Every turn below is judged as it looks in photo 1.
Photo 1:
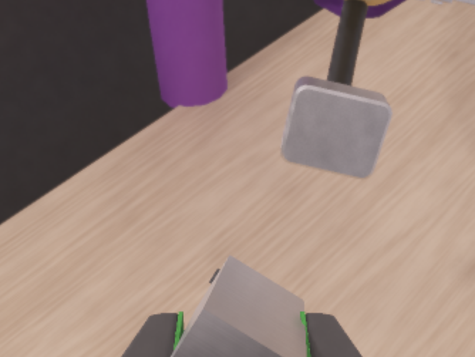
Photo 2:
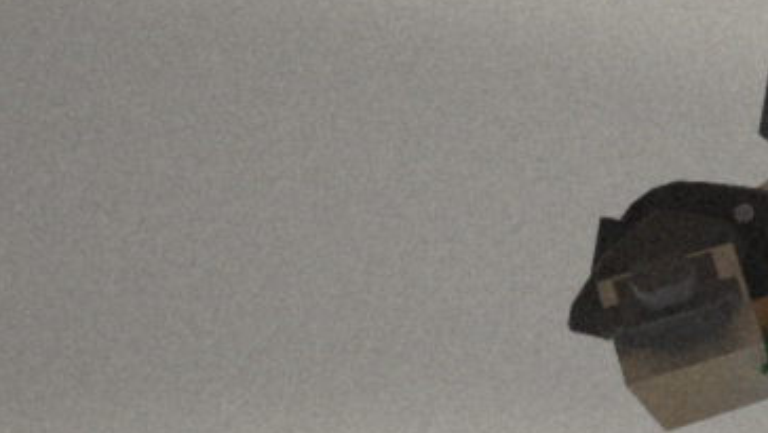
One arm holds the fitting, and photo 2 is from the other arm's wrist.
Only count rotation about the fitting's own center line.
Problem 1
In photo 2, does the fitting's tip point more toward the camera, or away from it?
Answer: toward

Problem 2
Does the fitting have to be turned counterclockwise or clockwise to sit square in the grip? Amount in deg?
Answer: counterclockwise, 31°

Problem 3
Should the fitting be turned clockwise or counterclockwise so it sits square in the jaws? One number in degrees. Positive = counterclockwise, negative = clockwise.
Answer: 31
